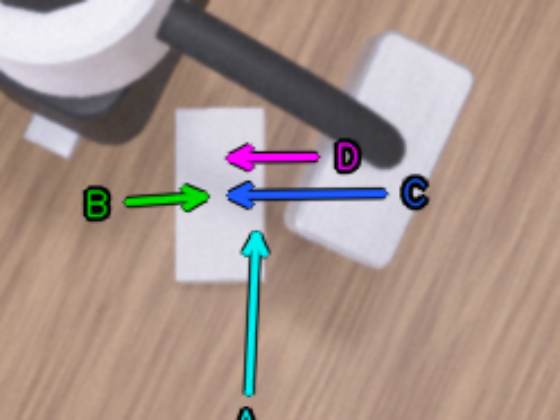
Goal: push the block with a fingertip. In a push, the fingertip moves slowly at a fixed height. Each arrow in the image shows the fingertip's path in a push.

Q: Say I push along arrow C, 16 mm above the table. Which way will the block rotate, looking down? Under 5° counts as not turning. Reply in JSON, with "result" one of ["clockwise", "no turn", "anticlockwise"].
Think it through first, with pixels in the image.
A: The push goes from (383, 193) to (231, 195).
In the image, it goes mostly left.
The center of mass is at (221, 196).
The push's line passes through the center of mass.
Pushing left, through the center of mass, slides it with almost no turn.
Answer: {"result": "no turn"}
